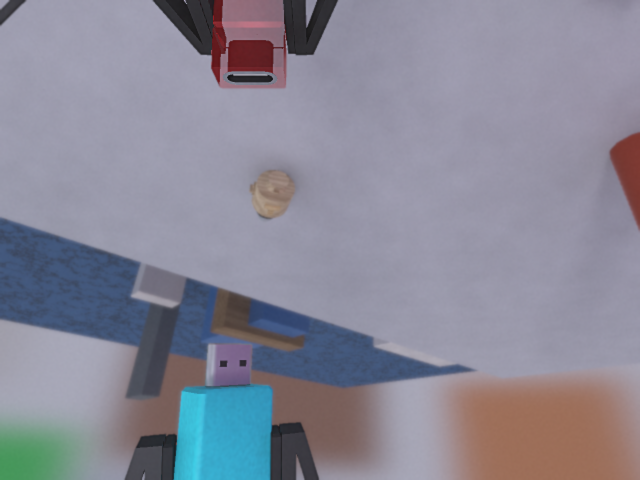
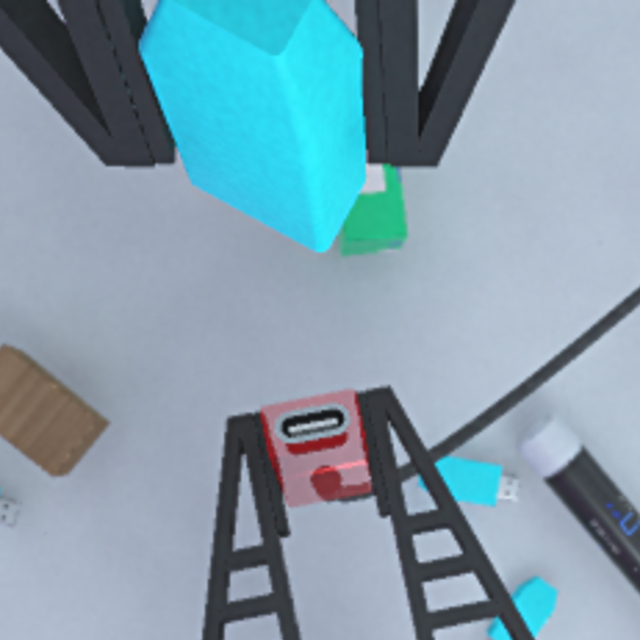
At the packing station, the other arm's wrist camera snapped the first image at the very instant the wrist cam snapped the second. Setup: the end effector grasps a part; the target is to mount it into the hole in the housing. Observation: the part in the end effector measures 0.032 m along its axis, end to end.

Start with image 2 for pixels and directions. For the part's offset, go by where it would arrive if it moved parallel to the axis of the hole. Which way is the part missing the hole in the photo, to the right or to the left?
It's missing it to the right.

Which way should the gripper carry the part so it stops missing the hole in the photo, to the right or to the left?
It should carry it to the left.

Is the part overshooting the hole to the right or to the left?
right

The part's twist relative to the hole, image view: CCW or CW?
CW

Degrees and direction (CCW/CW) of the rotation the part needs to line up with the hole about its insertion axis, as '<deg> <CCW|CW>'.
39.9 CCW

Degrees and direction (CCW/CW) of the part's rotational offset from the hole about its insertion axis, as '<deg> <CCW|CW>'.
39.9 CW

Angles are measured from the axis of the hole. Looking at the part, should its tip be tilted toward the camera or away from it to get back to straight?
toward

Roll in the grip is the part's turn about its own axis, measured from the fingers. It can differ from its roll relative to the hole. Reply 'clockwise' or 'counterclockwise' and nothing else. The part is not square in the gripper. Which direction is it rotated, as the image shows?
clockwise
